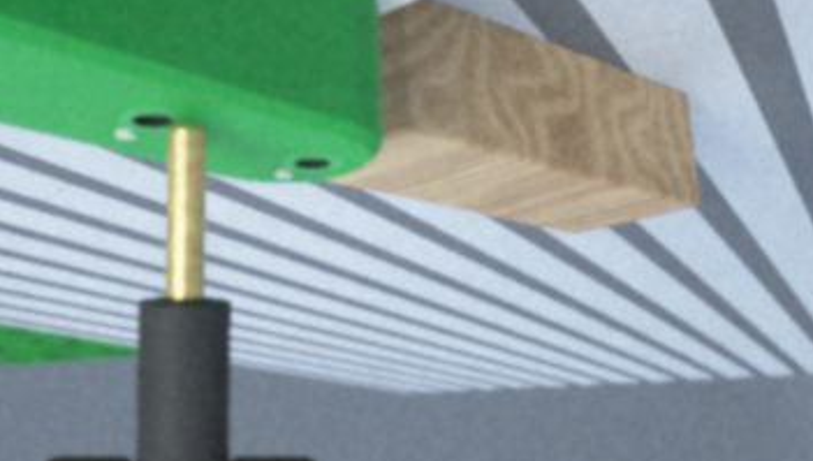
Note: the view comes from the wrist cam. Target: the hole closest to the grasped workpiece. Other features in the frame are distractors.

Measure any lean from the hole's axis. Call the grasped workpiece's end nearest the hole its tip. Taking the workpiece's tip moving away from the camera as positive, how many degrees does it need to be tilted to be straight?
17°

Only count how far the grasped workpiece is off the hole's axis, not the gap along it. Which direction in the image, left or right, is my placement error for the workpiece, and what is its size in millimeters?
Right, 3.5 mm

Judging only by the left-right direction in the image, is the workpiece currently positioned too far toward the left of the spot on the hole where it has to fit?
No
